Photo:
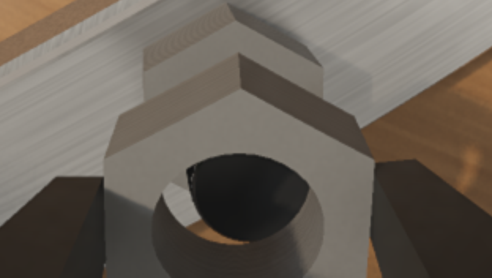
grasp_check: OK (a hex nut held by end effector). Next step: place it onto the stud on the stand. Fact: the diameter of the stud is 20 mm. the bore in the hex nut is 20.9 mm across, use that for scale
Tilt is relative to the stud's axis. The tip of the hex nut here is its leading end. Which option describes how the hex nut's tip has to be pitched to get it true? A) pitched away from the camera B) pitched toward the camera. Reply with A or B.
B
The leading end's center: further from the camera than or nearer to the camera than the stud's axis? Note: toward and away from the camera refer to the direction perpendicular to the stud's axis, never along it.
nearer
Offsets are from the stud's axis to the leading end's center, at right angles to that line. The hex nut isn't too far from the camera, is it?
No, it isn't.
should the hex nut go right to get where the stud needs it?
yes
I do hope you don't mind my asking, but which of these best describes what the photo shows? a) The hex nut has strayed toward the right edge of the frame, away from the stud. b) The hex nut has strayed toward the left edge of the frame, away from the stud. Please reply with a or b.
b
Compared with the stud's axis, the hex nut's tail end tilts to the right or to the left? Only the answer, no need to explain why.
left
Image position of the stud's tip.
(257, 187)
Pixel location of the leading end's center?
(235, 178)
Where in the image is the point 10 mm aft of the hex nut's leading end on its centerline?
(236, 208)
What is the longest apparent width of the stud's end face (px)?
124 px
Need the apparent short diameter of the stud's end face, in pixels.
109 px
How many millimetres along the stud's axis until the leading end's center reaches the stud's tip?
6 mm
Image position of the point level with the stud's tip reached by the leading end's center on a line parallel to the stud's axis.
(231, 163)
